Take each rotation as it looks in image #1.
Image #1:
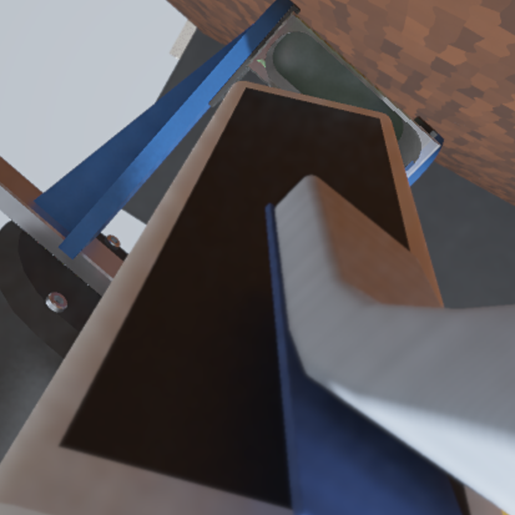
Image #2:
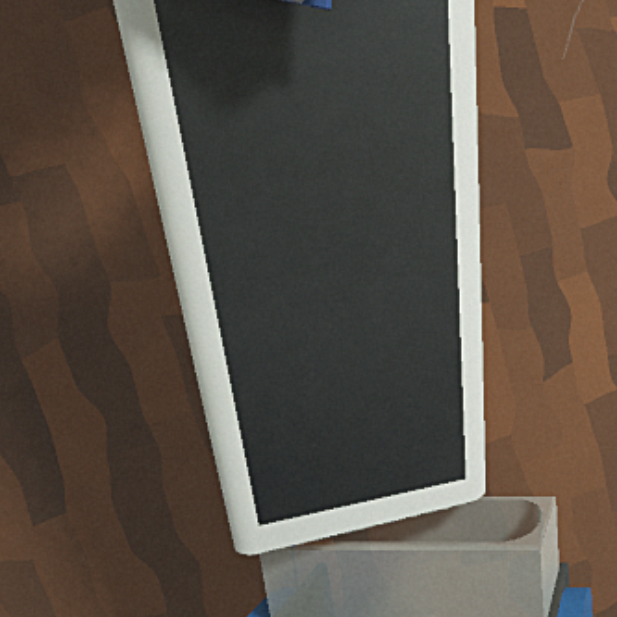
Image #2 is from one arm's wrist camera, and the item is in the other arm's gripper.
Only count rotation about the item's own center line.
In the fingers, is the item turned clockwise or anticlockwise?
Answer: anticlockwise
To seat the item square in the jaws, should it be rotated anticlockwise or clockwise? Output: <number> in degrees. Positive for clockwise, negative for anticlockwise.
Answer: 29
